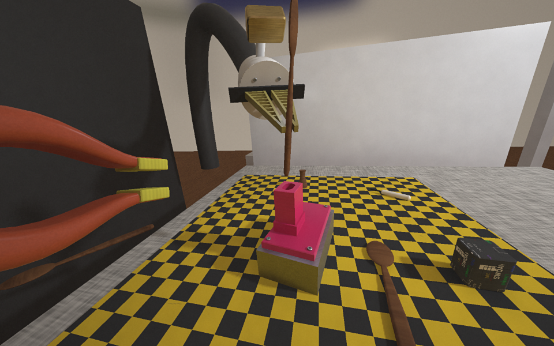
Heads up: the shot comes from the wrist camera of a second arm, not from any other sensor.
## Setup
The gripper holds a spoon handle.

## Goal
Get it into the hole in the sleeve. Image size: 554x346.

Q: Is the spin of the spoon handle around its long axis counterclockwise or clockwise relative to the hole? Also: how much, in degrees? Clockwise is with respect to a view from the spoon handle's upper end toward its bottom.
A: Unclear from this view: somewhere between 24° clockwise and 17° counterclockwise. A closer look or another angle would help.
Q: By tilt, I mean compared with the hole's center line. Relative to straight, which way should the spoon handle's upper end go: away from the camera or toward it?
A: Its upper end should go away from the camera.
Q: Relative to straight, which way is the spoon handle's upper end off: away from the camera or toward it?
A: Its upper end is off toward the camera.
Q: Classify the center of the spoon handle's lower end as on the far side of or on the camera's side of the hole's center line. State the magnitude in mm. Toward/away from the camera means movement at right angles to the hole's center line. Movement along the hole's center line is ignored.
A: Unclear from this view: somewhere between 9.0 mm to the camera's side and 3.0 mm to the far side. I'd look again from closer, or from another side.
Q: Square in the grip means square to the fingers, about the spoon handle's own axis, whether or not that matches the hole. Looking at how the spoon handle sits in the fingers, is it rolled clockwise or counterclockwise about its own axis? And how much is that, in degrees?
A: Hard to tell from this view: somewhere between 55° clockwise and 14° clockwise. A closer look or another angle would help.
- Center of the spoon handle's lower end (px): (286,175)
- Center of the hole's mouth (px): (288,186)
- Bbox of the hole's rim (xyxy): [281, 183, 295, 189]
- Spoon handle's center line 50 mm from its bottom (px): (288,126)
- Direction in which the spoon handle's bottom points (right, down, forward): [-0.02, 0.92, 0.40]
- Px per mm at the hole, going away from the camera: 0.4
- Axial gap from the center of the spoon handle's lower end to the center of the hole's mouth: 12.3 mm
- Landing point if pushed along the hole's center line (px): (287,186)
